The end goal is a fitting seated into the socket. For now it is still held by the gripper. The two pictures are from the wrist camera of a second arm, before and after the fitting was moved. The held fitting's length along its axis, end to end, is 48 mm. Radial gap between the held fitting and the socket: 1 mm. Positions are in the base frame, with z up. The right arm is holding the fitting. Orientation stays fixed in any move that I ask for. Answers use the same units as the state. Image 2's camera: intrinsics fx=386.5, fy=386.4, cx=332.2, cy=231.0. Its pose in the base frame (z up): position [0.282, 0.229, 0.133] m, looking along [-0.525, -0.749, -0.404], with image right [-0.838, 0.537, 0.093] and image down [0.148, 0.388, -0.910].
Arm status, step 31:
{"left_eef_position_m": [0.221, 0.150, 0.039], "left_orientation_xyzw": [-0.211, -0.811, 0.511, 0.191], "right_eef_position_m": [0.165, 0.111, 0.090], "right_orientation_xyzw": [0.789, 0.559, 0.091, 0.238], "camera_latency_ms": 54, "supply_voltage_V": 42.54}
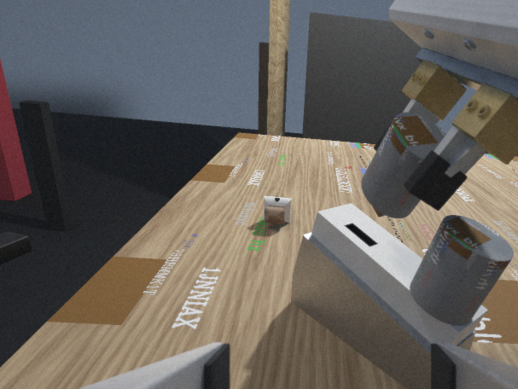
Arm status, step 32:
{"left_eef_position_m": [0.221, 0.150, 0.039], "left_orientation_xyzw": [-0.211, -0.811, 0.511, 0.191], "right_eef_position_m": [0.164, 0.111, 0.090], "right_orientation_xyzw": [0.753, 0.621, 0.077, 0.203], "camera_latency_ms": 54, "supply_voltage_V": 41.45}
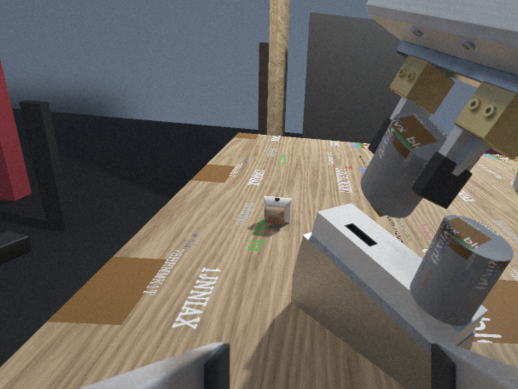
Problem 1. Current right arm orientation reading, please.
[0.753, 0.621, 0.077, 0.203]
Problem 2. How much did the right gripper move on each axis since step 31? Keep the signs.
[-0.001, 0.000, 0.000]
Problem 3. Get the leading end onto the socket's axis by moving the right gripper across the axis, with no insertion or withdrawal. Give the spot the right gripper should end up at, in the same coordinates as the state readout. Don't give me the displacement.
[0.170, 0.112, 0.090]
